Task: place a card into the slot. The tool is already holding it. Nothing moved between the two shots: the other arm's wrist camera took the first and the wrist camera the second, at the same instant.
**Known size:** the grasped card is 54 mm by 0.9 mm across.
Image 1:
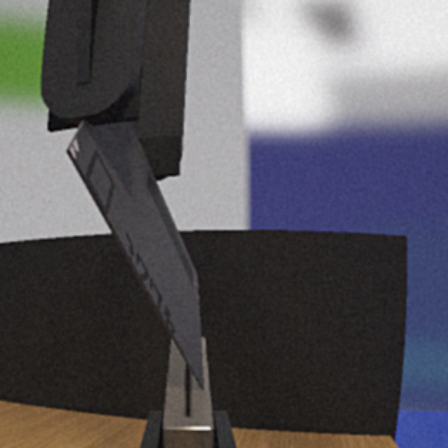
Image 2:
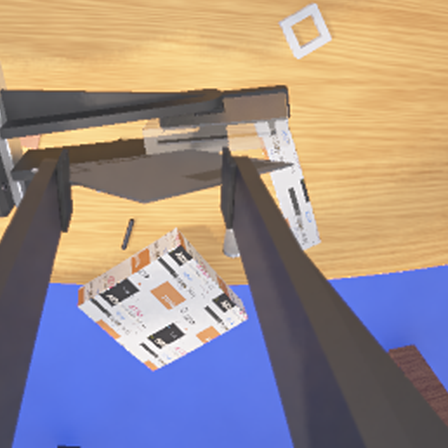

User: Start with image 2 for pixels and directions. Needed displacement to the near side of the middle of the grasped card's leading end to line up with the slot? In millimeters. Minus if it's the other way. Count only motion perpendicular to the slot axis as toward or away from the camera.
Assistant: 0.4
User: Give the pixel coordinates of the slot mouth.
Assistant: (215, 138)
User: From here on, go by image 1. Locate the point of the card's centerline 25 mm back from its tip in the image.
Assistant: (176, 278)
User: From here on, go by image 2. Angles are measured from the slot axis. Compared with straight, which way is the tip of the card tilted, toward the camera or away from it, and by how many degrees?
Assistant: Away from the camera, 11°
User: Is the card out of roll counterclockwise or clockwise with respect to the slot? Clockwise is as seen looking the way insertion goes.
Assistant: Clockwise
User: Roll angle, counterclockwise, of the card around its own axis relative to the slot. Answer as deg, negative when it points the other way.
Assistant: -3
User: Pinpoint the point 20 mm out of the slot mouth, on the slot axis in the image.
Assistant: (209, 157)
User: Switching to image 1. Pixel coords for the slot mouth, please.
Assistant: (188, 373)
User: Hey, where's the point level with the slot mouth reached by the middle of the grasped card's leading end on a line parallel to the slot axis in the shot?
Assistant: (199, 359)
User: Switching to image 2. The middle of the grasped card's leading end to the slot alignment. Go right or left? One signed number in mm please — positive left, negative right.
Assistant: 12.0
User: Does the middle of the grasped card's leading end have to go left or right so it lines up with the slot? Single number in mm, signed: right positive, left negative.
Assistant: -12.0
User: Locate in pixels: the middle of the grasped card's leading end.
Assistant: (238, 156)
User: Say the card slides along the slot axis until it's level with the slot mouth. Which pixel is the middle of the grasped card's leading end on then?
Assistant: (240, 144)
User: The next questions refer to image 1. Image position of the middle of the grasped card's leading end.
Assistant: (199, 326)
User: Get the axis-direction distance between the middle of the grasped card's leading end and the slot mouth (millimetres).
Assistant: 13.1
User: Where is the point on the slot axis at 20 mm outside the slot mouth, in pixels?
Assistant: (188, 318)
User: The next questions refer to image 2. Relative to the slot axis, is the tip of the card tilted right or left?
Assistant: Right
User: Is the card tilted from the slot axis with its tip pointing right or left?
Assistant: Right
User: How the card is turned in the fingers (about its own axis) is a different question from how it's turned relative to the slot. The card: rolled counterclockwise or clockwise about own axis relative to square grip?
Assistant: Clockwise
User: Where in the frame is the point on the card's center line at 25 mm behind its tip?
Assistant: (203, 163)
